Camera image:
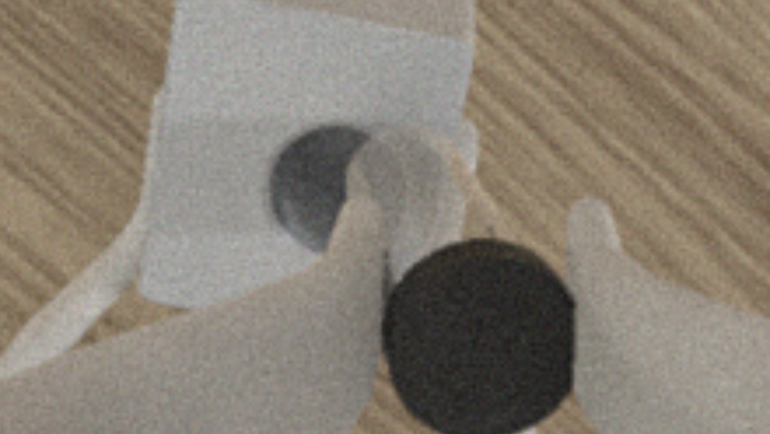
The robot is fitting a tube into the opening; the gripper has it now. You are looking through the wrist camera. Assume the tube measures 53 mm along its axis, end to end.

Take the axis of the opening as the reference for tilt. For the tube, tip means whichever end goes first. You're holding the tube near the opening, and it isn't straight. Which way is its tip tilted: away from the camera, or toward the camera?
away

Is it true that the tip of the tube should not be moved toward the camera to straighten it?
No
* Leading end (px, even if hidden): (405, 181)

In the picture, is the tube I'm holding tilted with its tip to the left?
Yes

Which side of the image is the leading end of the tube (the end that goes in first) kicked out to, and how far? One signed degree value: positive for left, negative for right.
10°
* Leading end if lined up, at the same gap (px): (334, 204)
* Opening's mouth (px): (337, 195)
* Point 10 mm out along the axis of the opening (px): (329, 223)
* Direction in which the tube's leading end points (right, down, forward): [-0.21, -0.29, 0.93]

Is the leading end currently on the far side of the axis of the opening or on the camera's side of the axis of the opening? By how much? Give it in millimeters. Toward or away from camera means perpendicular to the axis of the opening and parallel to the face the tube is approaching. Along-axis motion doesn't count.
Camera's side, 5 mm
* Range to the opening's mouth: 18.6 cm
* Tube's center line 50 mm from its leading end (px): (481, 339)
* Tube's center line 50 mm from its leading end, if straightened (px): (380, 358)
